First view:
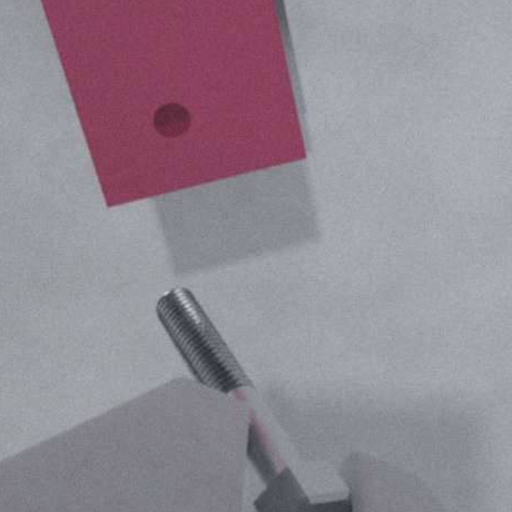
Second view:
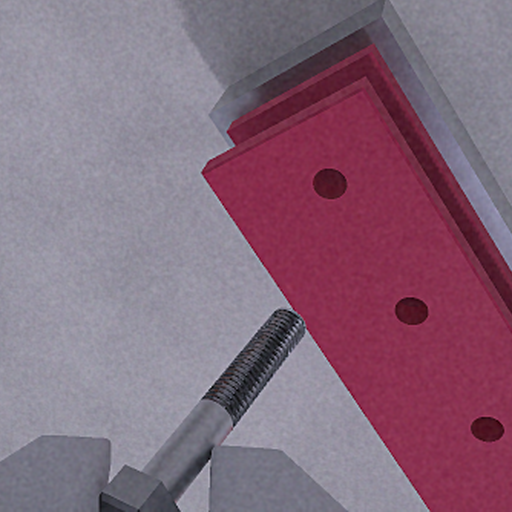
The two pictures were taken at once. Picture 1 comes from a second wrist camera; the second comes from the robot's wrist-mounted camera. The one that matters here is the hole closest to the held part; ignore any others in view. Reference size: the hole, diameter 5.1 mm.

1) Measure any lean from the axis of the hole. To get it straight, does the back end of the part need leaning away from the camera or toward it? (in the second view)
Toward the camera

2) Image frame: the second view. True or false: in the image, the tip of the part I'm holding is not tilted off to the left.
True

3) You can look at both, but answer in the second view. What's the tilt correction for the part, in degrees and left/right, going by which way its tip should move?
16.3° left

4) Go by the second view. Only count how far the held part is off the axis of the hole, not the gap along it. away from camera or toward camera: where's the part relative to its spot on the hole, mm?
toward camera, 2.5 mm
